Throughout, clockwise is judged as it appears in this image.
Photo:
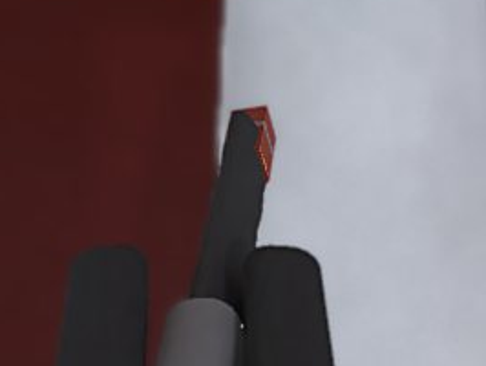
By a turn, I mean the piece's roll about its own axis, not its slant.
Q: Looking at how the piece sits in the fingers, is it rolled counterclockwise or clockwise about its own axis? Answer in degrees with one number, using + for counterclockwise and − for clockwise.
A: 15
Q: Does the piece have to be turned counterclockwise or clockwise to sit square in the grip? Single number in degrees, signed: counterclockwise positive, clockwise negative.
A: -15
